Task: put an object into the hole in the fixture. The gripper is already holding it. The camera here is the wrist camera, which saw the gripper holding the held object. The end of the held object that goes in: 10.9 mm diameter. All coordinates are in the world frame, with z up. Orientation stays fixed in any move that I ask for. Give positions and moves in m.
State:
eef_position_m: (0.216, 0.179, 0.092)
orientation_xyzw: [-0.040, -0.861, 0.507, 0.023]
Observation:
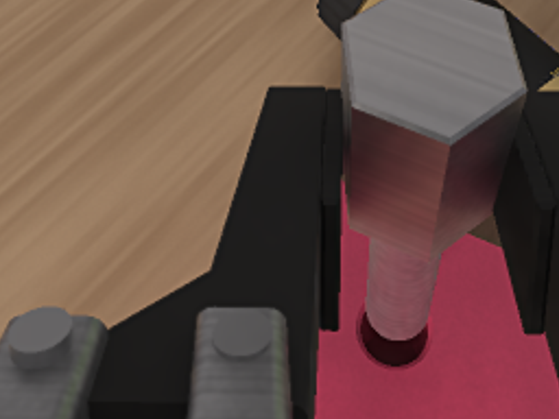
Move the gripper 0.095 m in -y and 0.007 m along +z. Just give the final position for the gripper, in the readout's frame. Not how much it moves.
(0.216, 0.084, 0.099)
